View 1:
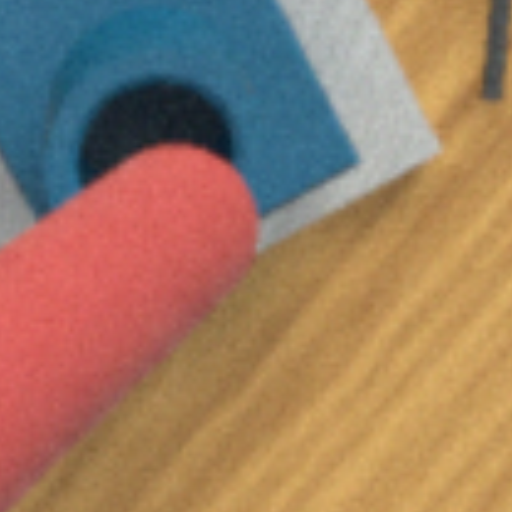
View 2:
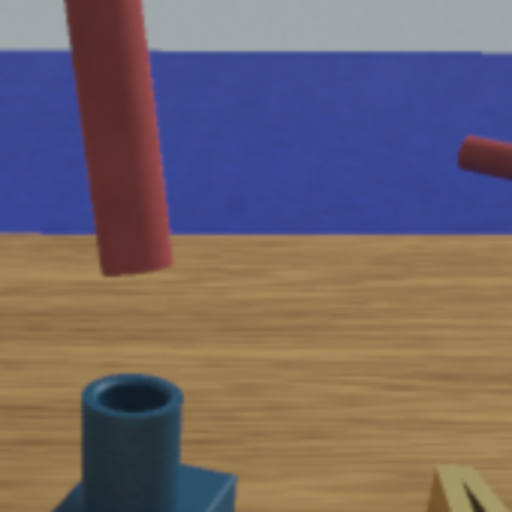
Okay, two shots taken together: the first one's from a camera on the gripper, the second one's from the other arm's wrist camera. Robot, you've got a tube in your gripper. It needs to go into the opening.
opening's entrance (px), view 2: [132, 394]

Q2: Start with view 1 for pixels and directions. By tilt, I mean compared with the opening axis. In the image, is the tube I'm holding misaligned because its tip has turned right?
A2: Yes
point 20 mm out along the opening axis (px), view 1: [162, 207]
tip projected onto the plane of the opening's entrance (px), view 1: [163, 166]
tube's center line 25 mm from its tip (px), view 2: [121, 144]
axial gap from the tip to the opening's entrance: 28.7 mm
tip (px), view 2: [137, 269]
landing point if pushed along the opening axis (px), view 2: [133, 396]
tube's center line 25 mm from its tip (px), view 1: [98, 293]
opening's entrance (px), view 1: [155, 163]
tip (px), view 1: [173, 231]
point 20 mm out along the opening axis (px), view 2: [134, 308]
